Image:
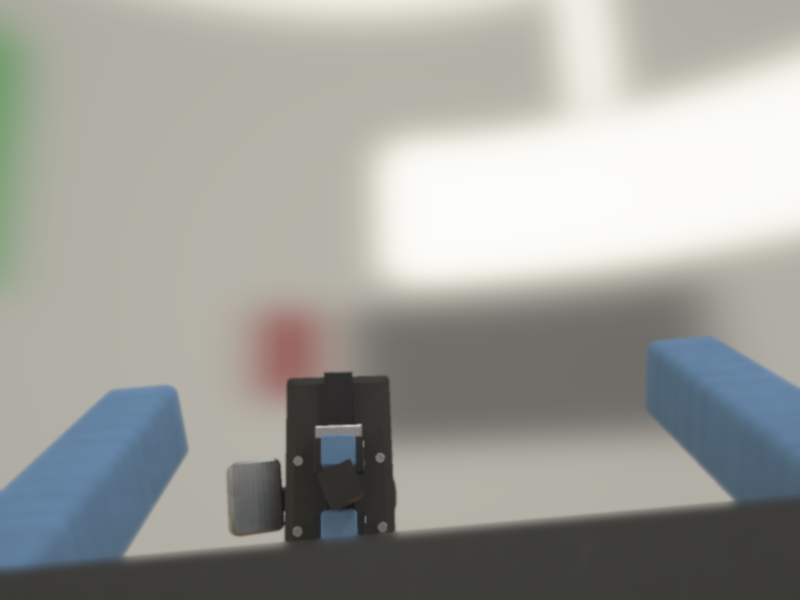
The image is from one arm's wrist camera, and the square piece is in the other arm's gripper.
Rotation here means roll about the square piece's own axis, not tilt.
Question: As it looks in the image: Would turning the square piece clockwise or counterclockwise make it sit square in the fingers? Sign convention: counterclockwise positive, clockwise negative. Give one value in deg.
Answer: -22.9
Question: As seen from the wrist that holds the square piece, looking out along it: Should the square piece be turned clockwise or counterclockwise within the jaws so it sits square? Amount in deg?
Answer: counterclockwise, 22.9 degrees
